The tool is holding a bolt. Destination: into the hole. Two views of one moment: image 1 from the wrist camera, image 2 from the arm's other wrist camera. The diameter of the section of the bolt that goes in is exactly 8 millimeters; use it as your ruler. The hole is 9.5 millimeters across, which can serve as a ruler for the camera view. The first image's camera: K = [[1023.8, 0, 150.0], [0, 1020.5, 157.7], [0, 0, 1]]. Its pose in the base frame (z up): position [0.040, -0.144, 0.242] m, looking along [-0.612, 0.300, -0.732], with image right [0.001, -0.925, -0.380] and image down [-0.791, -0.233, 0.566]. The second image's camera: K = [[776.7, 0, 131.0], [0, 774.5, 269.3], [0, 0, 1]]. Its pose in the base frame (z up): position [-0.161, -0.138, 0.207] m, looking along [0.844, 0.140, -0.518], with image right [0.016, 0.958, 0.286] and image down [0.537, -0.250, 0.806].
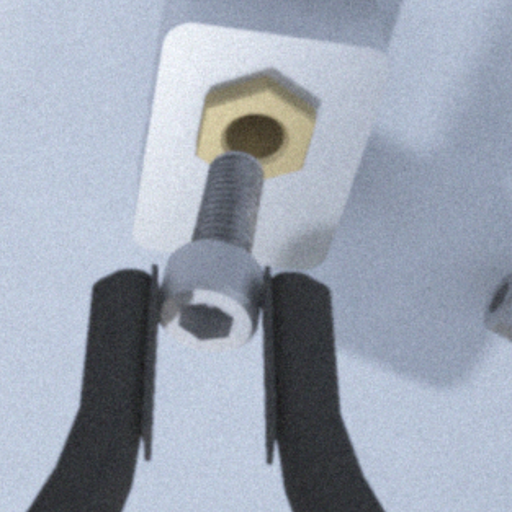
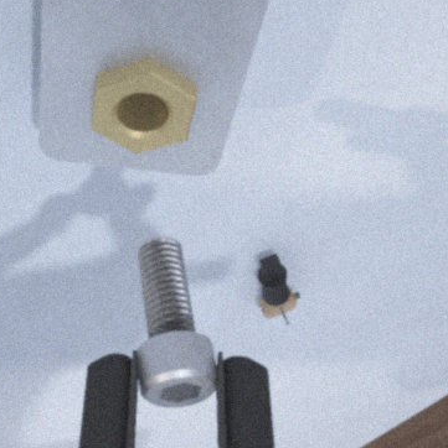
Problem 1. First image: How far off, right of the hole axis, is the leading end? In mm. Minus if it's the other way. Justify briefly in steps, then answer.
Leading end at (236, 172), hole at (254, 140)
Gap along the axis ≈ 21.1 mm
Pushed straight in, it lands at (235, 82)
Its miss has a component of 18.0 px left
Scale that way ≈ 6.39 px/mm
Offset = 18.0 / 6.39 = 2.8 mm
Answer: -2.8
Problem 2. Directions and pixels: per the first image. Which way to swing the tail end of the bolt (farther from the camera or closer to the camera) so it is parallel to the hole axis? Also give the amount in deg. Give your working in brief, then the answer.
If it were straight, the bolt would be seen about 41° from end-on
It's seen about 41° from end-on
Its tail end leans 41 - 41 = 0°
Answer: 0°
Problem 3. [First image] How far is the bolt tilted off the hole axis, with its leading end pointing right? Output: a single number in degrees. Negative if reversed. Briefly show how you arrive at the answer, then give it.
Leading end at (236, 172)
20 mm back along its center line: (215, 275)
If it were straight, that would be at (238, 278)
The difference has a component of 22.9 px left
At about 8.13 px/mm, that's 22.9 / 8.13 = 2.8 mm
Its tail end leans asin(2.8 / 20) = 8° that way, so its leading end points right
Answer: 8
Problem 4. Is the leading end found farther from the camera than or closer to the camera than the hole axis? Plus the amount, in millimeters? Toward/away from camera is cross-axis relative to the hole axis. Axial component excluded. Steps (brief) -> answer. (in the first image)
The first image: leading end at (236, 172), hole at (254, 140)
The second image: leading end at (159, 249), hole at (142, 116)
Let g be the gap along the axis, d the offset away from the first image's camera, and s the offset to the right in the first image
s ≈ -2.8 mm
In the first image it looks 4.3 mm out along the axis: 0.63 g + 0.77 d + 0.01 s = 4.3
In the second image it looks 22.7 mm out along the axis: 0.69 g - 0.72 d + 0.09 s = 22.7
Solving: g = 21.1 mm, d = -11.6 mm
Answer: closer, 11.6 mm
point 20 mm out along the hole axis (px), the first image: (258, 226)
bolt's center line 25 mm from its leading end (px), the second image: (178, 377)
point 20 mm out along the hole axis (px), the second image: (137, 201)
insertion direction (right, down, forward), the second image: [0.05, -0.82, 0.57]
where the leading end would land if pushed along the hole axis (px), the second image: (162, 160)
